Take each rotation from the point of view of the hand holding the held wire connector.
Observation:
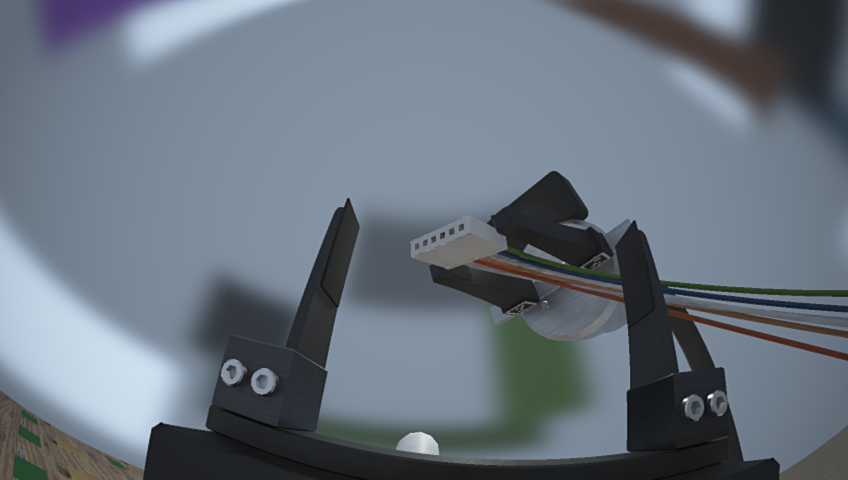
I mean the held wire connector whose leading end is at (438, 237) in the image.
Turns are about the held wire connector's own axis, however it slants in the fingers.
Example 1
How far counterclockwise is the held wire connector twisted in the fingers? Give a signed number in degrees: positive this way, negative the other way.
15

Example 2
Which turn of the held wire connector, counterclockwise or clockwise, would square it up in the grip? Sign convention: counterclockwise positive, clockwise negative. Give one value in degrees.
-15
